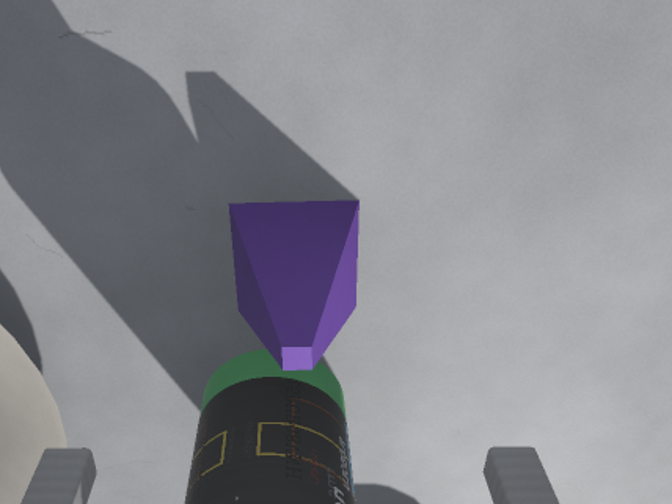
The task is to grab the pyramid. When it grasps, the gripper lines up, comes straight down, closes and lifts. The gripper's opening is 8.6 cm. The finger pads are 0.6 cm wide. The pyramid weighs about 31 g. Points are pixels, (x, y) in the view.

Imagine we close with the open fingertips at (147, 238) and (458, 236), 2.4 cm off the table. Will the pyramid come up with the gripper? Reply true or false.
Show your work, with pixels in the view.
Way in: clear.
Between the pads: nothing. They close 0.5 cm to the side of it.
Answer: false
